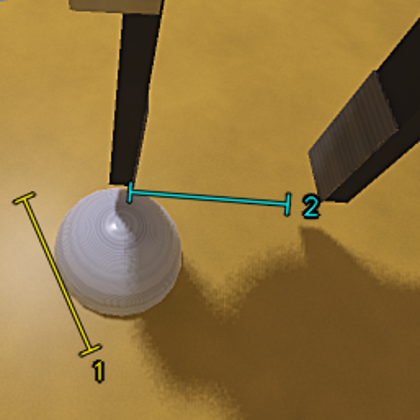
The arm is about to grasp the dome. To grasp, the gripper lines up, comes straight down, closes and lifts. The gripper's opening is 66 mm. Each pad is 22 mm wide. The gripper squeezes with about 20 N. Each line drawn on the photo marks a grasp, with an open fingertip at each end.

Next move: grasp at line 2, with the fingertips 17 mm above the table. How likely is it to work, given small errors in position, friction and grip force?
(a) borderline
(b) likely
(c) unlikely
c
